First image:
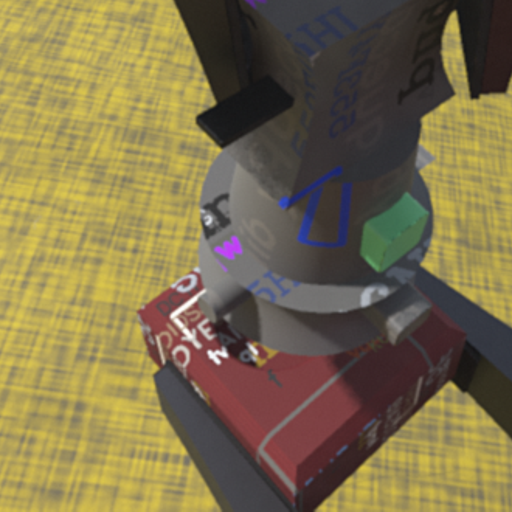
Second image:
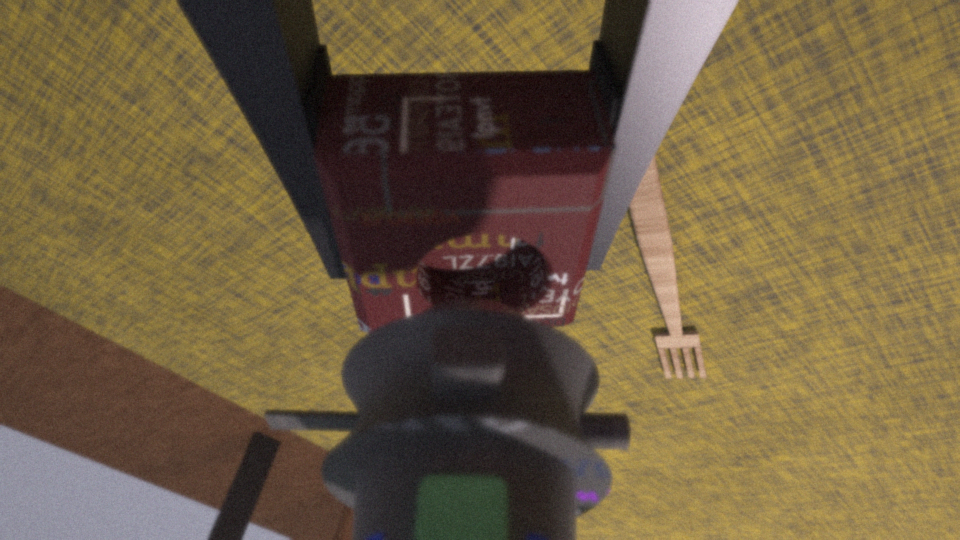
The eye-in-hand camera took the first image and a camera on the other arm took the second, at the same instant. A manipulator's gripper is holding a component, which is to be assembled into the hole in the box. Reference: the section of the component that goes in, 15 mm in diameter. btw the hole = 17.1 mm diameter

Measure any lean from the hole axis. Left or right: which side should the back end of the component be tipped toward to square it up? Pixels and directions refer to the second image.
Right
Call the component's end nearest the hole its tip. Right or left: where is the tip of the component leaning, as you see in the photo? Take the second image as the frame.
right
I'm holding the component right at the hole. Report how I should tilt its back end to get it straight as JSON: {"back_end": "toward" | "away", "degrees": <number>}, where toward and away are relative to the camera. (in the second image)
{"back_end": "away", "degrees": 4}
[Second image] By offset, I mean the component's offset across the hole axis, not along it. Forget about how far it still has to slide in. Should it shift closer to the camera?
No
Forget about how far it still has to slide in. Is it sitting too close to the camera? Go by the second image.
Yes
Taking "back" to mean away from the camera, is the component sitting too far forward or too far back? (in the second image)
too far forward
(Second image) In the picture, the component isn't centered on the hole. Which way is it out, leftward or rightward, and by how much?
Leftward, 2 mm
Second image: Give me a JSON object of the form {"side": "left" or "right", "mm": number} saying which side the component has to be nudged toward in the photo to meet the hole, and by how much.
{"side": "right", "mm": 2}
